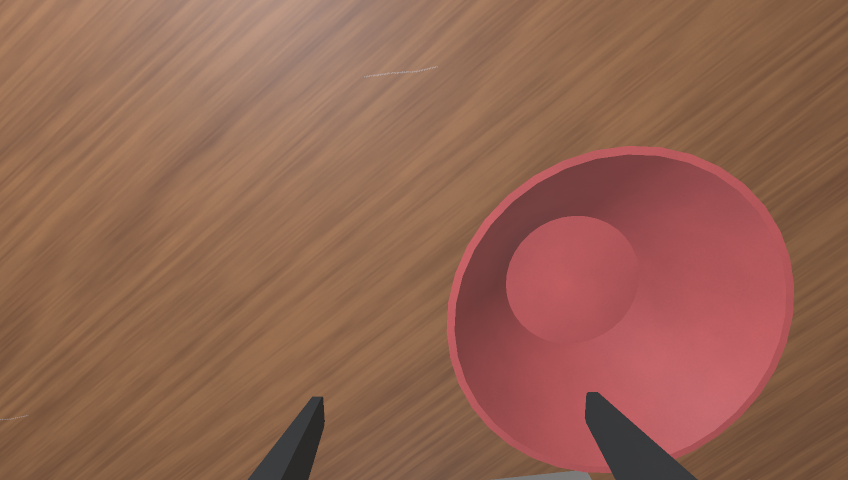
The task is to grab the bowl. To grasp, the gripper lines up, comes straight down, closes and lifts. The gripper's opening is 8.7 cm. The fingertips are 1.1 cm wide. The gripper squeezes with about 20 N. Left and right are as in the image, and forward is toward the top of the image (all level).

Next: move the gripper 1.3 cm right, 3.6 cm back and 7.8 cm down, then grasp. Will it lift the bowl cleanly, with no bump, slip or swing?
No.

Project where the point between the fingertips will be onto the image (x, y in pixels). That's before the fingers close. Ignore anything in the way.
(467, 383)
